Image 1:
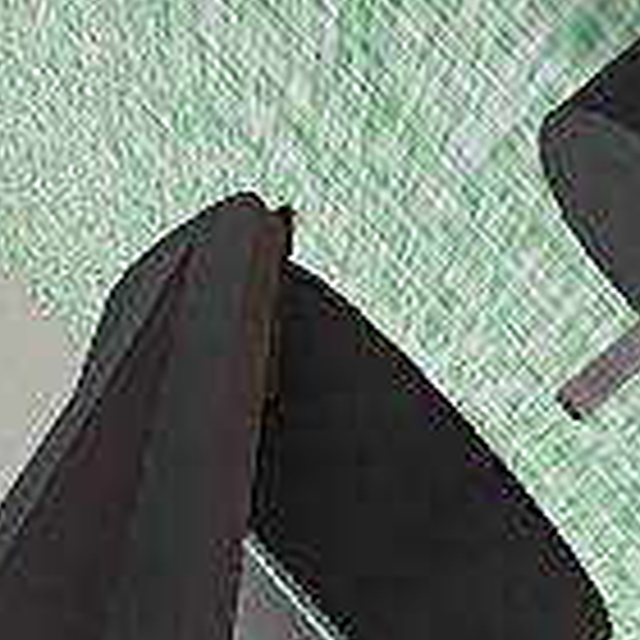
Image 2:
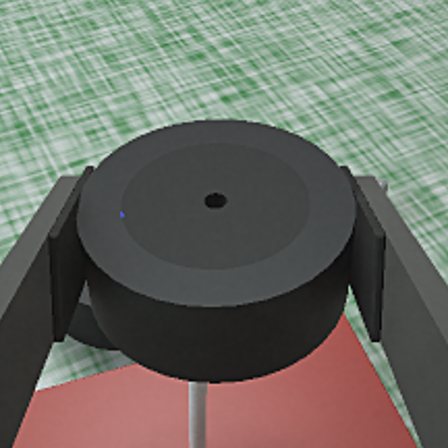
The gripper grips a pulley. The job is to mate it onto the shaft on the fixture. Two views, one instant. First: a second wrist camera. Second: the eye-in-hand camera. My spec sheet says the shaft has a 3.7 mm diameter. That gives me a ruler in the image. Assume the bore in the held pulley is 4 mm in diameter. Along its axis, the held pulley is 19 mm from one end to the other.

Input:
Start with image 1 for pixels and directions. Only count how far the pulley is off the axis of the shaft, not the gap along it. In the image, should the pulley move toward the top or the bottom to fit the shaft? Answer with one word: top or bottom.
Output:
bottom

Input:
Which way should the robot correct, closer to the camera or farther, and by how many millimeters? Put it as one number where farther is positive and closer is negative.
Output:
-2.0 mm

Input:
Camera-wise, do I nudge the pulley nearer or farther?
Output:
nearer

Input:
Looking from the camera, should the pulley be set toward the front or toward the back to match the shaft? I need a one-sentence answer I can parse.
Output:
It should be set toward the front.

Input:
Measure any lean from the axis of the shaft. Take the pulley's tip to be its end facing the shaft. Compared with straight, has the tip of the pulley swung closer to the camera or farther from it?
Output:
closer
